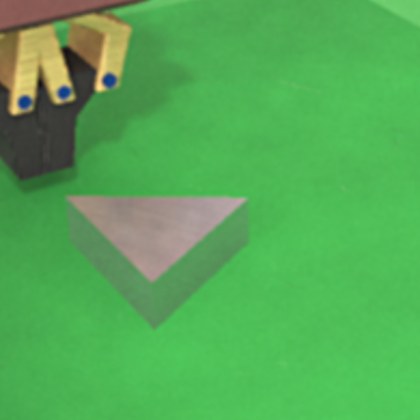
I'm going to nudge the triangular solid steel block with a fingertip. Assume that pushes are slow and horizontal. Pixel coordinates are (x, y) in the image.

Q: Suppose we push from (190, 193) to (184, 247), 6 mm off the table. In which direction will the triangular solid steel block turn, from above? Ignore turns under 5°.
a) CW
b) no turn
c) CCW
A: a
